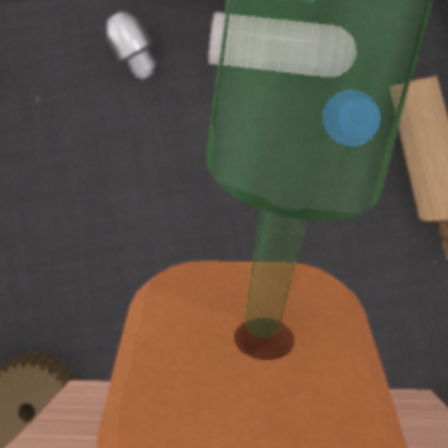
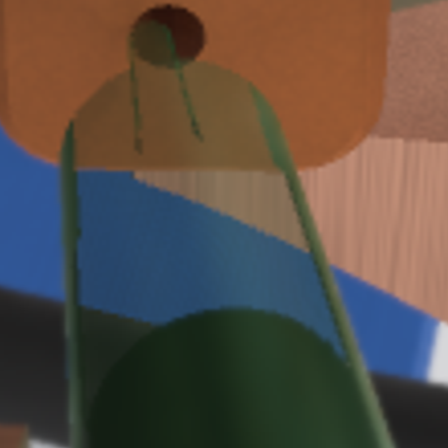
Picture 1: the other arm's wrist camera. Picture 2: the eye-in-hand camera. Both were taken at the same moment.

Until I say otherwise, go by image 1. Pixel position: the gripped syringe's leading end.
(261, 323)
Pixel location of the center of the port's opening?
(264, 338)
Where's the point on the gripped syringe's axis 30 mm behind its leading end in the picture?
(314, 52)
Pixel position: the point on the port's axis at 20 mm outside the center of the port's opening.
(264, 153)
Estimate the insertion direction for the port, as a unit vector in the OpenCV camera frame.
[0.03, 0.96, 0.27]
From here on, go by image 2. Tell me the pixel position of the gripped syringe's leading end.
(149, 41)
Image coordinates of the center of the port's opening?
(168, 36)
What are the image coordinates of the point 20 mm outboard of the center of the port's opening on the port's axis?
(163, 203)
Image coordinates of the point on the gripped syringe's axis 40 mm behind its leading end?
(213, 369)
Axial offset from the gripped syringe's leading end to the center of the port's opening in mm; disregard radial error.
0.5 mm
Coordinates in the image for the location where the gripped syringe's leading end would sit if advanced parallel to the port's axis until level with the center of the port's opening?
(149, 38)
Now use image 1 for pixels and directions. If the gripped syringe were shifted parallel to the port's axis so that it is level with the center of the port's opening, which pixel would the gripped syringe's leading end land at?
(261, 327)
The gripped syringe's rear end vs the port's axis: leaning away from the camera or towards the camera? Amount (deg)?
towards, 6°
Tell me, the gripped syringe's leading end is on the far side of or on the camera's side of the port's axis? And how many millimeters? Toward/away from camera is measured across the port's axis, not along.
far side, 1.5 mm
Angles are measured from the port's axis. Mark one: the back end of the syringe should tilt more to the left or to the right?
left
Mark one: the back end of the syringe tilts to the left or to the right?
right
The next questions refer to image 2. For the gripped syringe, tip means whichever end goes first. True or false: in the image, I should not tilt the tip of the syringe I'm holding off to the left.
True
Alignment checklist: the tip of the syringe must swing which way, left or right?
right
